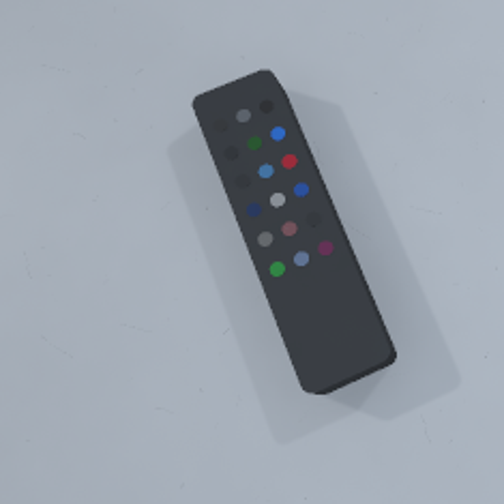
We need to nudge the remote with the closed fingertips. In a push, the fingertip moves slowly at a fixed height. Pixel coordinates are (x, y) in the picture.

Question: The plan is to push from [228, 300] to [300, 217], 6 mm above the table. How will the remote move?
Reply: It slides along with almost no turn.
